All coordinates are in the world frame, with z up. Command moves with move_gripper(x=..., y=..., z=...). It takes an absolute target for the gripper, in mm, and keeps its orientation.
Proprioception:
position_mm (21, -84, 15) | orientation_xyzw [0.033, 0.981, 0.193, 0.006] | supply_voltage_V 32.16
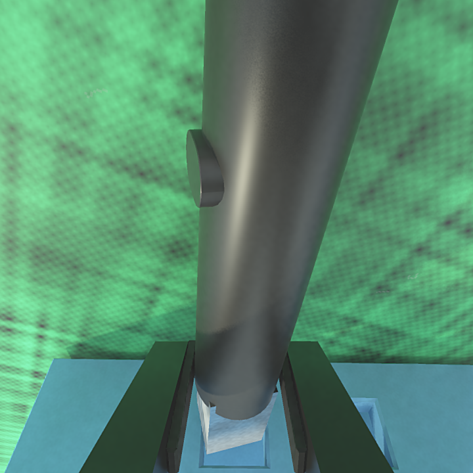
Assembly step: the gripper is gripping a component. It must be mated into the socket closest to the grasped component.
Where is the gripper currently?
(21, -84, 15)
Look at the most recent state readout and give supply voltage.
32.16 V
